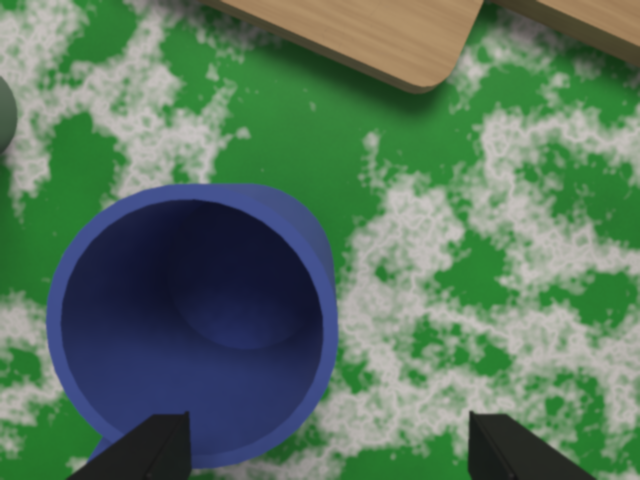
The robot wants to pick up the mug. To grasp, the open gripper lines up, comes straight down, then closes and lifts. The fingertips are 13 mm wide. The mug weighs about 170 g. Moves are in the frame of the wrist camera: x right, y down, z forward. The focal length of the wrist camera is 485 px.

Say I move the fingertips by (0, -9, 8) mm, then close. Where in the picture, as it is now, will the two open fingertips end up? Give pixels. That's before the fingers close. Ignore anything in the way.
(200, 384) and (455, 383)

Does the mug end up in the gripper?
No
